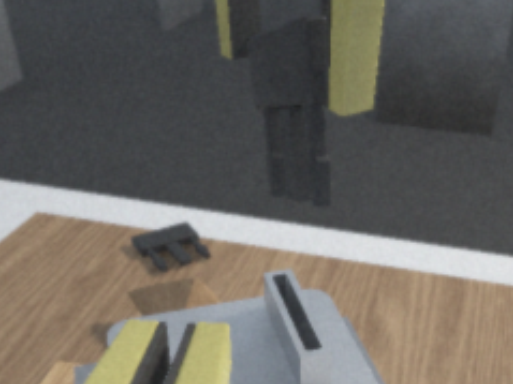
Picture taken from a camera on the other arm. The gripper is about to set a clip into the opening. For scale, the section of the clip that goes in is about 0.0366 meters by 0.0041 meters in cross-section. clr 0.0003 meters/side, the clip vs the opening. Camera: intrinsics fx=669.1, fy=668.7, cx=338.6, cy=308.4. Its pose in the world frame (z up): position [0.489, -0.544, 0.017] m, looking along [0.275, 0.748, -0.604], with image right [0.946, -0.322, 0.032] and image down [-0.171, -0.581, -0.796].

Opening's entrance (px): (295, 309)
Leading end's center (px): (299, 200)
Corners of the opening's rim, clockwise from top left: (271, 275), (286, 273), (322, 348), (305, 351)
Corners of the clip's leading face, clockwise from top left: (270, 196), (283, 194), (332, 205), (317, 207)
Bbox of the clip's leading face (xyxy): [270, 194, 332, 207]
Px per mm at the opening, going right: 3.5
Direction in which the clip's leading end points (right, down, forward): [0.07, 0.95, 0.29]
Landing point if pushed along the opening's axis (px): (299, 294)

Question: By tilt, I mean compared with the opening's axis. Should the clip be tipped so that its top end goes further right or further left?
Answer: right

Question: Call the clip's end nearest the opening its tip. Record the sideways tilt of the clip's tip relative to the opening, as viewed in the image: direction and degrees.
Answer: Right, 5°

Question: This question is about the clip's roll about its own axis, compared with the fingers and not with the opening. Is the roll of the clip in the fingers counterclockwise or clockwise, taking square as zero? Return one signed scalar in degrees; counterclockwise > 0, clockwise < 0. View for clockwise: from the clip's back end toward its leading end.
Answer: -13

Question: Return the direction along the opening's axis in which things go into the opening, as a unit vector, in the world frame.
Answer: [0.00, 0.00, -1.00]

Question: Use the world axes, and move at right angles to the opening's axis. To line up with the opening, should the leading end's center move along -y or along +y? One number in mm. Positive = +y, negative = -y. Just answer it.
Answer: -6.9

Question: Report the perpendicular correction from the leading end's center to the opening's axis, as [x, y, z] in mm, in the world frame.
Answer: [-3.3, -6.9, 0.0]

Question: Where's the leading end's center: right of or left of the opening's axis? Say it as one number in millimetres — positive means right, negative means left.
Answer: 1.3

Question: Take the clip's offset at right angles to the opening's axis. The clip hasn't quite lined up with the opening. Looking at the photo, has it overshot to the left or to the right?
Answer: It has overshot to the right.

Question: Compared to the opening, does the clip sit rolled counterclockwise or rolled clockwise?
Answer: Counterclockwise

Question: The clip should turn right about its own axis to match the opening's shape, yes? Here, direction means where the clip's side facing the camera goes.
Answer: No

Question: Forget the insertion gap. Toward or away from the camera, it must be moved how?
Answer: Toward the camera

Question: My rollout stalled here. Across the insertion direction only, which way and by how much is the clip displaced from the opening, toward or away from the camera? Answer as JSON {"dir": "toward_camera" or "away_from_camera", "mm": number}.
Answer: {"dir": "away_from_camera", "mm": 7.6}

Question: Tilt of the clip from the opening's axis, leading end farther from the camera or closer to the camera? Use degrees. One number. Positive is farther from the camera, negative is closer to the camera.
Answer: -21

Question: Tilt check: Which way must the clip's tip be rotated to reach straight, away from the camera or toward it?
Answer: The tip must be rotated 21° away from the camera.
